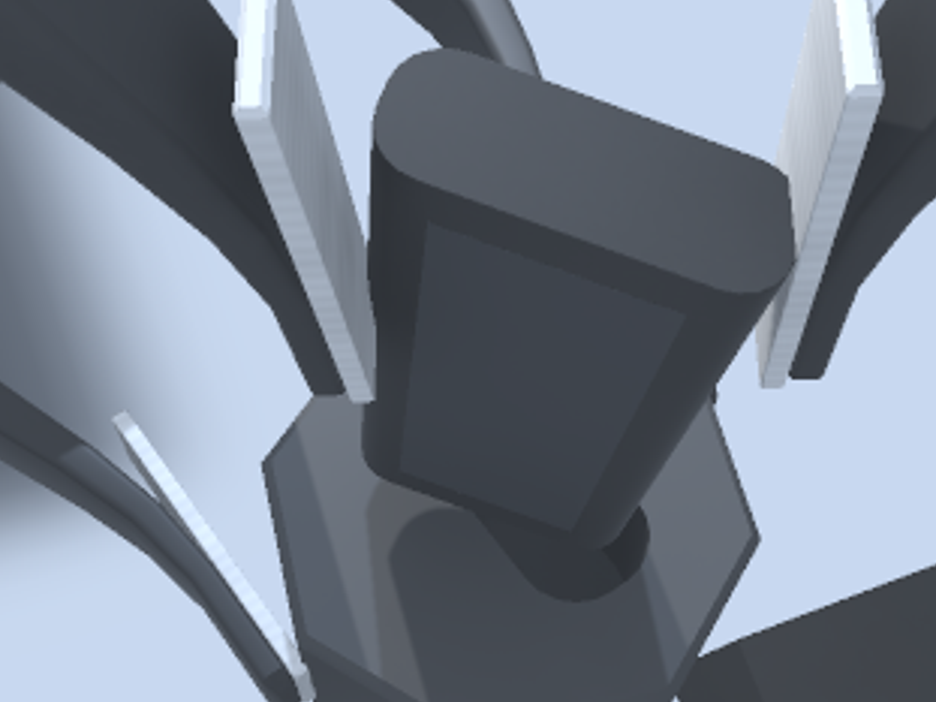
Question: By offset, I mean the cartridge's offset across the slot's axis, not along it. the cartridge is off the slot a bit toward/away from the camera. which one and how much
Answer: toward, 3 mm
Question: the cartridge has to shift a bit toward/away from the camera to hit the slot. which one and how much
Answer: away, 3 mm
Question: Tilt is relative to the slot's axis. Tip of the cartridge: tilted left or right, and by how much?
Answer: Left by 4.0°
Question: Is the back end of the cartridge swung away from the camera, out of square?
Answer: No
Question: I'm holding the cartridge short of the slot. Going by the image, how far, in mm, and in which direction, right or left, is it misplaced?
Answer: 3 mm, left
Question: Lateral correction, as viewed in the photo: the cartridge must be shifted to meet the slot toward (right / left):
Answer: Right
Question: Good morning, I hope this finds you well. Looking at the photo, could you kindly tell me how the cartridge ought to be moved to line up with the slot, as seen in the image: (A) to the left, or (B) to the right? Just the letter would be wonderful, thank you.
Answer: B
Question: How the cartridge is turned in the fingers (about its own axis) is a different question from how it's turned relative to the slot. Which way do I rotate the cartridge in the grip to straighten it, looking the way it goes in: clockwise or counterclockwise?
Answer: counterclockwise
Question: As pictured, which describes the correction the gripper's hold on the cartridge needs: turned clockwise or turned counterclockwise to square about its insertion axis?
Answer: It needs to be turned counterclockwise.
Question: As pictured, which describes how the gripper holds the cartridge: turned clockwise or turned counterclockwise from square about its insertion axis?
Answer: It's held turned clockwise from square.
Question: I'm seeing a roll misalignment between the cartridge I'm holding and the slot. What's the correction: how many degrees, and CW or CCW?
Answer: 35.1° CW
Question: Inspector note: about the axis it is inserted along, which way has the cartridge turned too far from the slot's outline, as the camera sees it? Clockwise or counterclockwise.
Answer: counterclockwise
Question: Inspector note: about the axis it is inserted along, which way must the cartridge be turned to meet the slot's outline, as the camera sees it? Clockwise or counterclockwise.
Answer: clockwise
